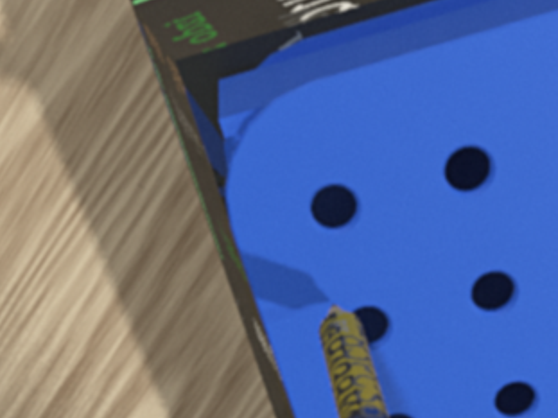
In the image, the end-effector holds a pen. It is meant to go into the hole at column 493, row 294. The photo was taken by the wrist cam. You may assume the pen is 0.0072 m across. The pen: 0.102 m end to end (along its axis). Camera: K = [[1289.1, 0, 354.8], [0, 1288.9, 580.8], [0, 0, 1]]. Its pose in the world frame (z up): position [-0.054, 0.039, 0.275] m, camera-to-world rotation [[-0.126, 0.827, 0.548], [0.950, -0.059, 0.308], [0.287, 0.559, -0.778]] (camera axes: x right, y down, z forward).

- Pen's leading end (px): [333, 305]
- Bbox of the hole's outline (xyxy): [471, 273, 515, 314]
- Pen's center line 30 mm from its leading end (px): [356, 392]
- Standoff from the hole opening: 1.4 mm
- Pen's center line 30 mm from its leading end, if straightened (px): [347, 396]
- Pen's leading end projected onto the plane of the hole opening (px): [333, 301]
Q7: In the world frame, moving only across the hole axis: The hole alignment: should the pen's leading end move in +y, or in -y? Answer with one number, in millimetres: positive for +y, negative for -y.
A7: 26.7
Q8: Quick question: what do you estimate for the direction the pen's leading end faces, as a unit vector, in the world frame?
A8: [-0.05, 0.15, -0.99]
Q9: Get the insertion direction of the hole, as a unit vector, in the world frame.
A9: [-0.08, 0.19, -0.98]
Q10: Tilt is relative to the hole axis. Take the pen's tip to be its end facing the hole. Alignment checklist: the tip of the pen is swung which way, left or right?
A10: left
